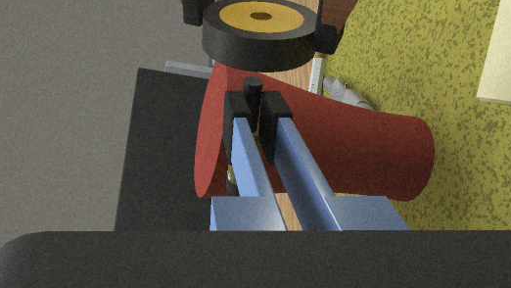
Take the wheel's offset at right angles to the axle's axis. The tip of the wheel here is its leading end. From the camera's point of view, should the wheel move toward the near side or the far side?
Toward the near side.
